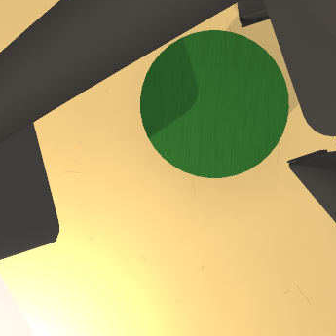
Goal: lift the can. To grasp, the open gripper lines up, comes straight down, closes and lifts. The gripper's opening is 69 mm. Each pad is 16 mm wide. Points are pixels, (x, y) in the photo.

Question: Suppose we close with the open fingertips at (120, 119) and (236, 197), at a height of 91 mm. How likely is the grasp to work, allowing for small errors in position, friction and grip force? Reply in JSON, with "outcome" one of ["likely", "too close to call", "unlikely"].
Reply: {"outcome": "too close to call"}
